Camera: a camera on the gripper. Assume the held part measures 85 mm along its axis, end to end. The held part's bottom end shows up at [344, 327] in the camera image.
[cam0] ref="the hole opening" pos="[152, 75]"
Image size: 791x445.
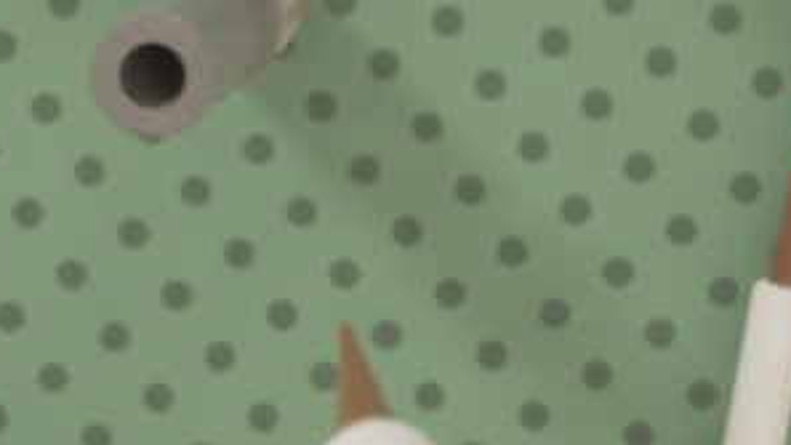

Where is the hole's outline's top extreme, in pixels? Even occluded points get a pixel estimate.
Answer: [152, 41]
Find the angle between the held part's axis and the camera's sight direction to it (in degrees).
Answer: 14.4°
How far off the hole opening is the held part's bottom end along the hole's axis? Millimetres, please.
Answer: Unclear from nearly end-on: probably 42 to 65 mm. A side view would settle it.
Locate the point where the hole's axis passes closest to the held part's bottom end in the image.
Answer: [71, 144]
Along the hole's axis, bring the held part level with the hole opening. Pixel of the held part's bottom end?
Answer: [367, 220]
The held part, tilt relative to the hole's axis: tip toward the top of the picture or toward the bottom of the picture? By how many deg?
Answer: Down, 0.2°
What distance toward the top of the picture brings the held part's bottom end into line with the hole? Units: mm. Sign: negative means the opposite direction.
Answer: 15.8
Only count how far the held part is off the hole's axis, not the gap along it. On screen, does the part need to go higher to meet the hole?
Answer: Yes
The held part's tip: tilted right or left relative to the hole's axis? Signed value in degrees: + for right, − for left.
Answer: -6.1
